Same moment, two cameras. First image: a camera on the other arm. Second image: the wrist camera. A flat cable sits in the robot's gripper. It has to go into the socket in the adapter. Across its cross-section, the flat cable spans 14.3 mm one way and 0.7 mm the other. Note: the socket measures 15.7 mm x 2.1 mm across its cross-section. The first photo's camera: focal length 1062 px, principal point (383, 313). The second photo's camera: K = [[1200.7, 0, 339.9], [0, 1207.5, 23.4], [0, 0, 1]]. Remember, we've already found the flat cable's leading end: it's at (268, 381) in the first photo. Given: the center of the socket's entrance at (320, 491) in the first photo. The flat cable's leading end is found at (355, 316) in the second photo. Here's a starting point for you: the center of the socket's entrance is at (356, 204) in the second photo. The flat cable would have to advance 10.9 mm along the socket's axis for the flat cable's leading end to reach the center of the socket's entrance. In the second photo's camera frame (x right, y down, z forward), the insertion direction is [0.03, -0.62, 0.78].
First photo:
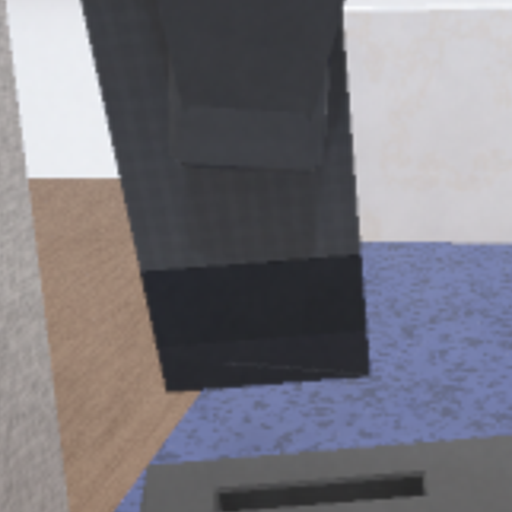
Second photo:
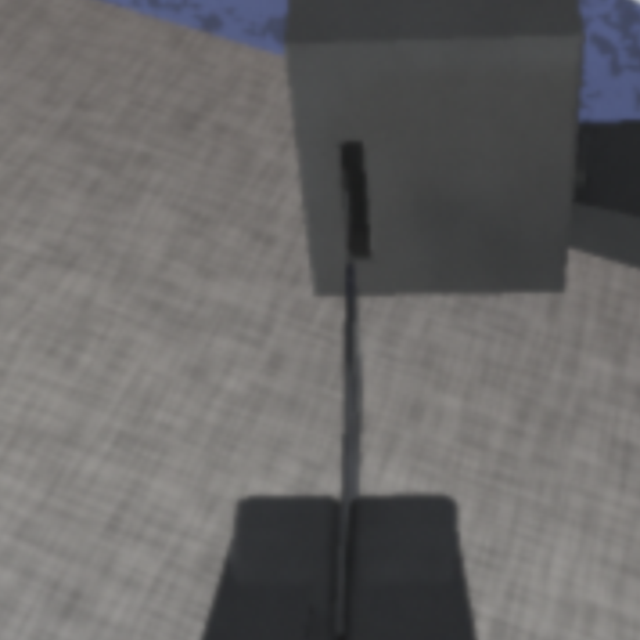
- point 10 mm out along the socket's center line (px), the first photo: (307, 389)
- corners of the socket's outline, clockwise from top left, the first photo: (217, 490), (422, 473), (424, 492), (216, 510)
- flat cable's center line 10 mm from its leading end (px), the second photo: (352, 416)
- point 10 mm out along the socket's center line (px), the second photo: (354, 289)
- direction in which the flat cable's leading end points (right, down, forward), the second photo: [0.03, -0.62, 0.78]
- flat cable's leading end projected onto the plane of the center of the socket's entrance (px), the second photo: (357, 223)
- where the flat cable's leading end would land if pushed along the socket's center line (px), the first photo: (285, 493)

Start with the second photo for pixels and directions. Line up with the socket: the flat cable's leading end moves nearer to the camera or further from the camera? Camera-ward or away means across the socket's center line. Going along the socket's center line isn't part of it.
nearer

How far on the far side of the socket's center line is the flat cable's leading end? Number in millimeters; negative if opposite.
2.6
